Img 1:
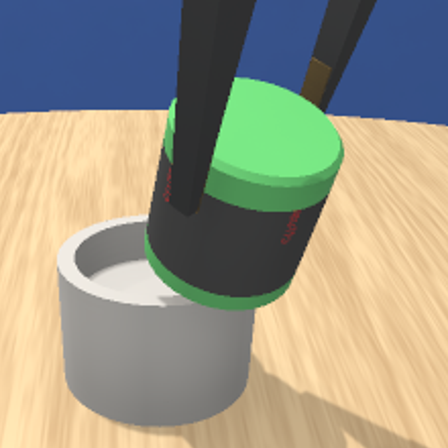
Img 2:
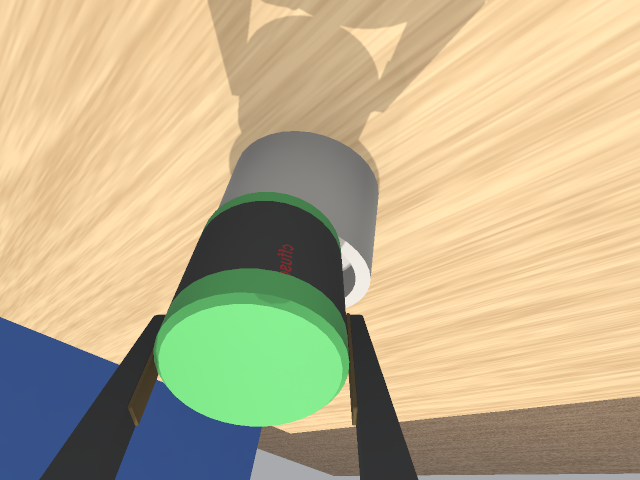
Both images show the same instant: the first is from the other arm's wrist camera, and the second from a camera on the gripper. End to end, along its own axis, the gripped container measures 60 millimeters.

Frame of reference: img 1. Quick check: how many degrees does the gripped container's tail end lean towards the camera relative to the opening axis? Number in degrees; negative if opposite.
19
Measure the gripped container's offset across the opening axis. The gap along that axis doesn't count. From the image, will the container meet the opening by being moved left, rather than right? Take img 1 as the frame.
Yes
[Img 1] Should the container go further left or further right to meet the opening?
left
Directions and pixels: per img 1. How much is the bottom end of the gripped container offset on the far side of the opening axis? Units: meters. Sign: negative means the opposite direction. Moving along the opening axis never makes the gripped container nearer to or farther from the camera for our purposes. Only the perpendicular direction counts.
-0.017
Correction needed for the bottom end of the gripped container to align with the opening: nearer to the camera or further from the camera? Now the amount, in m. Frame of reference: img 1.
further, 0.017 m
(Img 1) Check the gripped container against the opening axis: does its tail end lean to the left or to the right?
right
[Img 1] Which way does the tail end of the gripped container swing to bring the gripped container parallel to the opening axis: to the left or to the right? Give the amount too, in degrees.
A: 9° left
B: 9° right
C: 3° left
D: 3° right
A
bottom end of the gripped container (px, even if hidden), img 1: (219, 255)
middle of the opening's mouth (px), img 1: (158, 254)
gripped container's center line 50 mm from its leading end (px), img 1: (252, 147)
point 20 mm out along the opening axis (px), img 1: (159, 207)
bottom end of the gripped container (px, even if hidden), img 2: (271, 251)
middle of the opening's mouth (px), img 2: (285, 272)
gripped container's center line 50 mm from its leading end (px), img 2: (255, 346)
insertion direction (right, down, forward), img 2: [0.15, -0.78, 0.61]
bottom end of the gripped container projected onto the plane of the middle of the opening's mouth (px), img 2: (276, 233)
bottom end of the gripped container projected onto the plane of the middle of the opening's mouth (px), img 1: (218, 277)
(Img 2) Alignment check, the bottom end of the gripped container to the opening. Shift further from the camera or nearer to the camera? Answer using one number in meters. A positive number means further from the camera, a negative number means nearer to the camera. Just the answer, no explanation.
0.027
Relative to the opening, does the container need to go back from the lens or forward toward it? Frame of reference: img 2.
Back from the lens, 27 mm.
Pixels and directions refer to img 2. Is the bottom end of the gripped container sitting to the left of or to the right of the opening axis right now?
left
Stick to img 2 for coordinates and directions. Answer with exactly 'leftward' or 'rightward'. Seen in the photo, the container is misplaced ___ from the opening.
leftward
